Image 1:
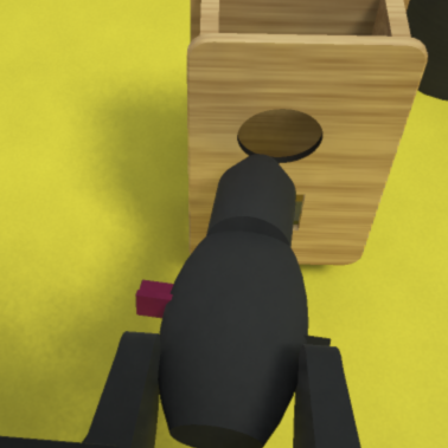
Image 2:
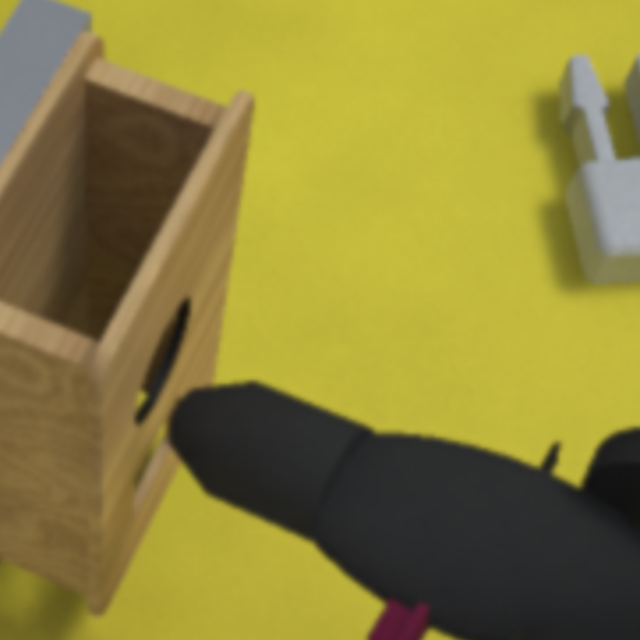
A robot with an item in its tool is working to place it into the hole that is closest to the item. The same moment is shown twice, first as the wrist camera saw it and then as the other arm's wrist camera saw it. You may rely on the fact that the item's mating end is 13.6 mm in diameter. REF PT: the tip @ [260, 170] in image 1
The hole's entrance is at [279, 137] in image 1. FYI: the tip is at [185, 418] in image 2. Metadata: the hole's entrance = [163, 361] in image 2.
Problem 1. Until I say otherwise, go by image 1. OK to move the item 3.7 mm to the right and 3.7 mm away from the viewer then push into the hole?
Not yet. That move goes the wrong way. Tilt the item's tail end 6.4 degrees to the right and 15.2 degrees away from the viewer, pivoting on its tip. Move the item 3.7 mm to the right and 3.7 mm toward the viewer. Then guide it straight in.
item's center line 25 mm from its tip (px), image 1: [243, 269]
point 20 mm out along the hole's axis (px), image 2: [332, 431]
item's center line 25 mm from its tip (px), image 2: [386, 504]
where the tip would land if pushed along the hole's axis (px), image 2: [150, 403]
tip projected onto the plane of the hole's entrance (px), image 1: [259, 151]
